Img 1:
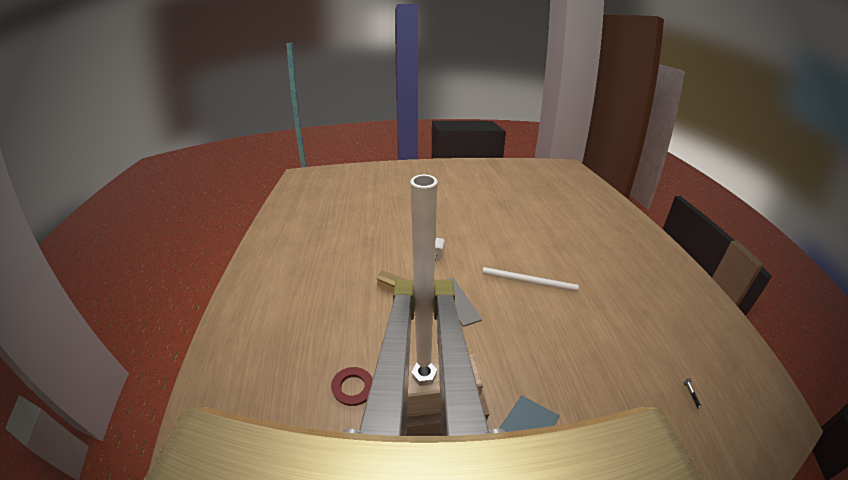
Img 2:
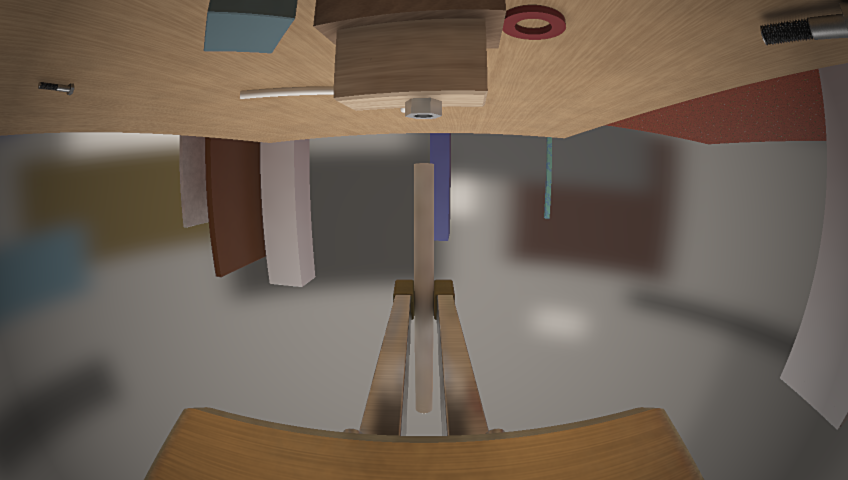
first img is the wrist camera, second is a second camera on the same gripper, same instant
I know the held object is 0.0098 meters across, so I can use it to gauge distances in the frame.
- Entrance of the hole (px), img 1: [424, 370]
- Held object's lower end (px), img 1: [423, 360]
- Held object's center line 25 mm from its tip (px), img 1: [423, 341]
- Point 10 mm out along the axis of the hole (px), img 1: [424, 363]
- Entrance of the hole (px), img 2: [423, 116]
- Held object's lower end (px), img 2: [424, 164]
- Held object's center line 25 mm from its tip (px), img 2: [424, 216]
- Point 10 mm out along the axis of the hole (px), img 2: [423, 135]
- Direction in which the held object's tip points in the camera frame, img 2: [0.00, -0.99, -0.10]
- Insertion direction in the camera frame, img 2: [0.00, -0.98, -0.21]
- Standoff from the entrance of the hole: 25 mm
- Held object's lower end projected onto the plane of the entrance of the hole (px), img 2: [424, 113]
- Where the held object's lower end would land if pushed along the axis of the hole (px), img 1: [423, 379]
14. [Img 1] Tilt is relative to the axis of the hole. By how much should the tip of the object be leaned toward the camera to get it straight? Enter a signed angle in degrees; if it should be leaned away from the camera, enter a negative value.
6°
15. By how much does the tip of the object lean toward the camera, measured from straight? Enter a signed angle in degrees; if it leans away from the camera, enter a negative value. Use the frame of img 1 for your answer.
-6°
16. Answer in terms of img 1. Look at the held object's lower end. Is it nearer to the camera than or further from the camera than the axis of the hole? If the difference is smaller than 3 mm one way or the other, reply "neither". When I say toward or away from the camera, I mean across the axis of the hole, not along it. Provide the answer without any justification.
Nearer
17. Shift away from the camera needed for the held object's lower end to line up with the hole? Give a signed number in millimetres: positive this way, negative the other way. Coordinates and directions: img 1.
7
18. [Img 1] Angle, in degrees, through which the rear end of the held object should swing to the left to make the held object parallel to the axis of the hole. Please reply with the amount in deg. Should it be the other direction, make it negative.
0
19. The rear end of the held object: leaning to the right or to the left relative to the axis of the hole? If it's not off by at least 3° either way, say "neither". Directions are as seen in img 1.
neither
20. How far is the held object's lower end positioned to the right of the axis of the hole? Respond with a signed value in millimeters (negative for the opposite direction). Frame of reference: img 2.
0
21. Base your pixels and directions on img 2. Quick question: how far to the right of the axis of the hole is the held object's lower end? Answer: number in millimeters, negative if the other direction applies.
0
